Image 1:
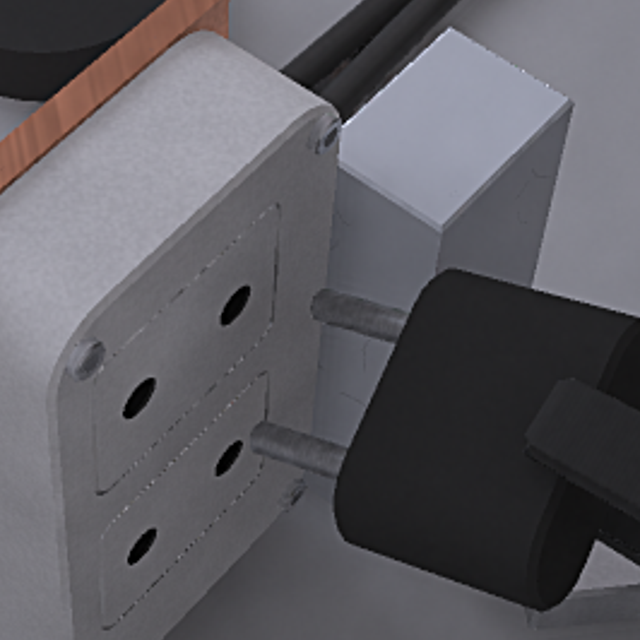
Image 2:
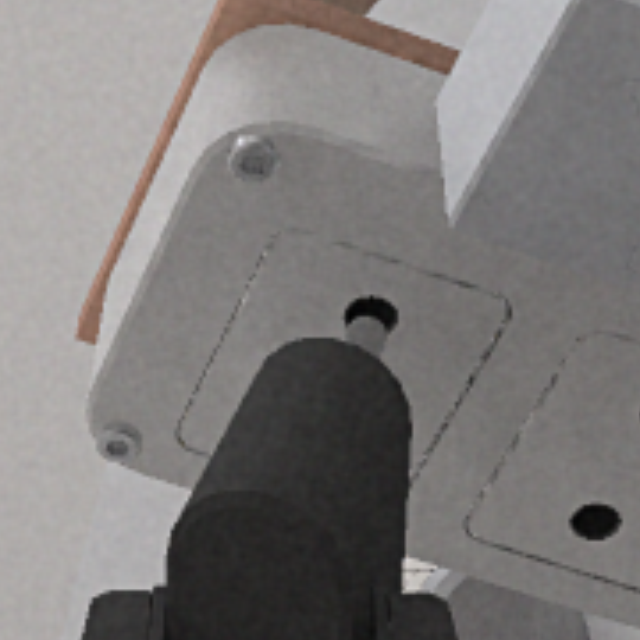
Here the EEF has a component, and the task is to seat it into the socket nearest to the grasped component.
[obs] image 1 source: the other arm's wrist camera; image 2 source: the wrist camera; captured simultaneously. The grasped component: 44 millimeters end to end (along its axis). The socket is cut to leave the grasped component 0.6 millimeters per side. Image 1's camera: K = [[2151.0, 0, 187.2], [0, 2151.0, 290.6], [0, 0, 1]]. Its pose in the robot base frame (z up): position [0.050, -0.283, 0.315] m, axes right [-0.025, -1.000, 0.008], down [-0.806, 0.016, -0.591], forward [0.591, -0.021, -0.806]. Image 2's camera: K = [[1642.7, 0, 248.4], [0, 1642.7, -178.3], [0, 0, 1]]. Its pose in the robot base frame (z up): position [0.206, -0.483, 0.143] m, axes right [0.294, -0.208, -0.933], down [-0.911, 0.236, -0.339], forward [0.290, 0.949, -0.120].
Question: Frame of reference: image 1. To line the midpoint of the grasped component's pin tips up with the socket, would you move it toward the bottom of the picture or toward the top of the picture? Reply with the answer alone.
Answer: down

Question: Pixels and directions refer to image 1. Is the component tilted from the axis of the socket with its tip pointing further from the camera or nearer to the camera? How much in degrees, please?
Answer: further, 13 deg

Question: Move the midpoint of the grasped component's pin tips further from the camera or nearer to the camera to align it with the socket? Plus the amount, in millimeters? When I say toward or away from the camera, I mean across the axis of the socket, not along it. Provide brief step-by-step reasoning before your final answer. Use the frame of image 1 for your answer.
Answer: Image 1: tip at (287, 369), socket at (188, 351)
Image 2: tip at (364, 412), socket at (339, 375)
Let g be the gap along the axis, d the offset away from image 1's camera, and s the offset downward in image 1
s ≈ -5.4 mm
In image 1 it looks 11.7 mm out along the axis: 0.93 g + 0.36 d = 11.7
In image 2 it looks 2.6 mm across the axis (right is positive): 1.0 d + 0.1 s = 2.6
Solving: g = 11.4 mm, d = 3.1 mm
So: nearer, 3.1 mm

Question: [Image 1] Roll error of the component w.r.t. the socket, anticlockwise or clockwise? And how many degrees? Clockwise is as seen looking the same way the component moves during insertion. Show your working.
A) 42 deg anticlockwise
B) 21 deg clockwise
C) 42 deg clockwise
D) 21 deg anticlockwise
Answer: Across its tip, its midline runs from (249, 450) to (324, 289)
Matched to the socket, that would run from (238, 432) to (334, 308)
So it's rolled about 21° anticlockwise
So: D

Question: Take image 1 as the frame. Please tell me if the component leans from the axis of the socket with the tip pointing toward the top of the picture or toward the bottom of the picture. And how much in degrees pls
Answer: down, 15 deg

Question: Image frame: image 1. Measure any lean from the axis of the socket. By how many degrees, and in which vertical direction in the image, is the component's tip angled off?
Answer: 15° down

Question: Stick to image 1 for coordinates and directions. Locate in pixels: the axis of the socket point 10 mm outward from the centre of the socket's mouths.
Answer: (248, 393)

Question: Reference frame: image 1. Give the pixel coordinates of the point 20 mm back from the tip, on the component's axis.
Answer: (422, 411)

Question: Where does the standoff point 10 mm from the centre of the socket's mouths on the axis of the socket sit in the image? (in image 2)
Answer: (340, 441)

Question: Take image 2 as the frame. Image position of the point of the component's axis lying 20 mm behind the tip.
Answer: (320, 522)

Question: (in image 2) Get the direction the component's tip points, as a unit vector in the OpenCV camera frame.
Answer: [0.28, -0.20, 0.94]

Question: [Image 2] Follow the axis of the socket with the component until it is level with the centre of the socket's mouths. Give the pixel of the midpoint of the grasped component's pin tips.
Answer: (362, 338)

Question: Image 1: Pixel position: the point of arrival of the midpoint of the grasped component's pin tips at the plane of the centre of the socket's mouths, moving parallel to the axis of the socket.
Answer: (219, 322)
